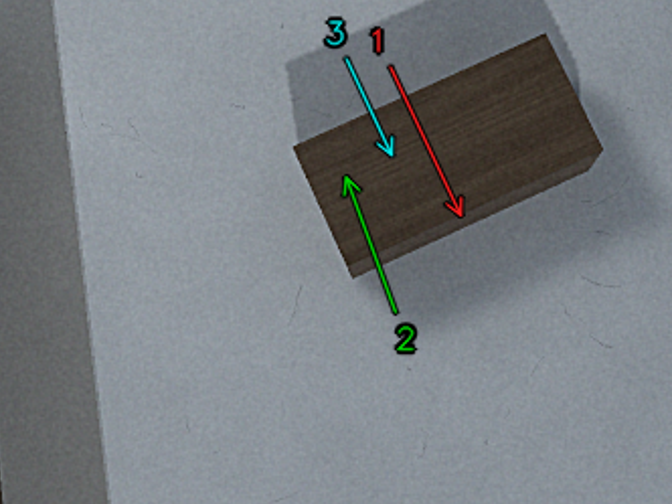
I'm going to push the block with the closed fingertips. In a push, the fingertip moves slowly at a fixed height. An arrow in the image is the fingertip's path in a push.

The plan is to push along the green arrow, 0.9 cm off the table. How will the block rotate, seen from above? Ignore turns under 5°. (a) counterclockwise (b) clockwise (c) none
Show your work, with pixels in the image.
The push goes from (395, 312) to (346, 177).
In the image, it goes mostly up.
The center of mass is at (446, 159). Projected to the push's height, it's at (445, 166).
The push's line passes left of the center of mass.
Pushing up, left of the center of mass, turns it clockwise.
Answer: b
